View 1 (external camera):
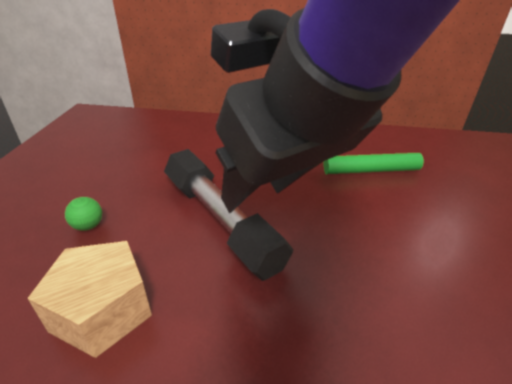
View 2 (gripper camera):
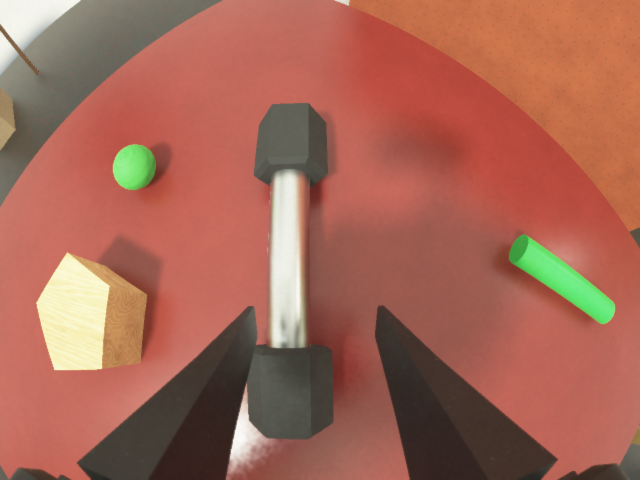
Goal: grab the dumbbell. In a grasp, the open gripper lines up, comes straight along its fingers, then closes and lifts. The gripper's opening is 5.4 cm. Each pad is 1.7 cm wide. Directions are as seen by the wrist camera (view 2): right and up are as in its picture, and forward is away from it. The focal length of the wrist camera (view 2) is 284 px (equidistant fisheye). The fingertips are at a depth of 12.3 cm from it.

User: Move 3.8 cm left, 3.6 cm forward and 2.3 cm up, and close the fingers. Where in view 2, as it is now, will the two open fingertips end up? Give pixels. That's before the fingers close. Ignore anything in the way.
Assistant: (206, 263) and (297, 264)

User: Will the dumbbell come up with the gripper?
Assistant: No

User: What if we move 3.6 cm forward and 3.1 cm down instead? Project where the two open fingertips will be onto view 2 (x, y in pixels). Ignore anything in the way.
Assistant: (271, 353) and (362, 353)

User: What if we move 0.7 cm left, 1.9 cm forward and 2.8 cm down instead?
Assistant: (253, 359) and (354, 360)

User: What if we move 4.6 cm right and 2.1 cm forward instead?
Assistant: (353, 310) and (448, 305)

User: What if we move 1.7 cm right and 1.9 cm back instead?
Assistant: (290, 336) and (427, 331)
